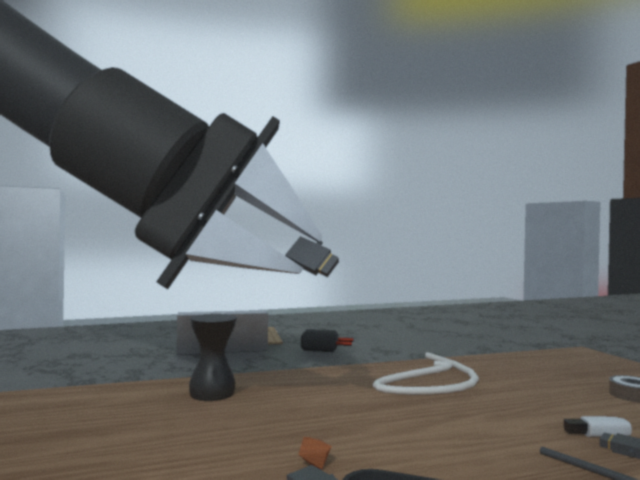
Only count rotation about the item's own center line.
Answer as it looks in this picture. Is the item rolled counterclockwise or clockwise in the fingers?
Clockwise
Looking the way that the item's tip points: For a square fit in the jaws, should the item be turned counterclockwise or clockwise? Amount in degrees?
14° clockwise
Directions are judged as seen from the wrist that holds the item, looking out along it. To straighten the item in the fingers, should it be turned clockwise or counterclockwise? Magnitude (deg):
14° clockwise
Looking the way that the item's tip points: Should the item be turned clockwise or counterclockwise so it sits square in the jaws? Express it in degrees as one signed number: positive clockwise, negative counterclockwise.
14
